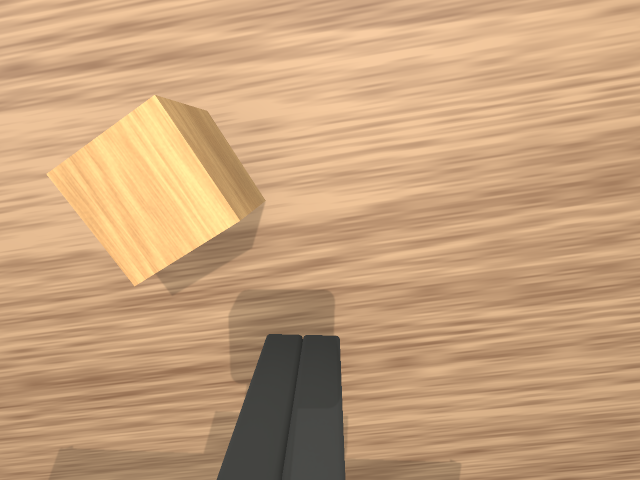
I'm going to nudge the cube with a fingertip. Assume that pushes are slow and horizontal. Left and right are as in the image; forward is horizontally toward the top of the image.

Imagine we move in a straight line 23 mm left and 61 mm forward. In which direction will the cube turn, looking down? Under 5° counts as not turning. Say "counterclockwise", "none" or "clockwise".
counterclockwise

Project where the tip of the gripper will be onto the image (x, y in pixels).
(235, 187)

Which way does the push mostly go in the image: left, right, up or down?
up

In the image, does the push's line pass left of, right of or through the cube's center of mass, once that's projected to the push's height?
Right of it

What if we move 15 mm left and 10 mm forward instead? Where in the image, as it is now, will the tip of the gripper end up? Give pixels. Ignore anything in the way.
(264, 321)
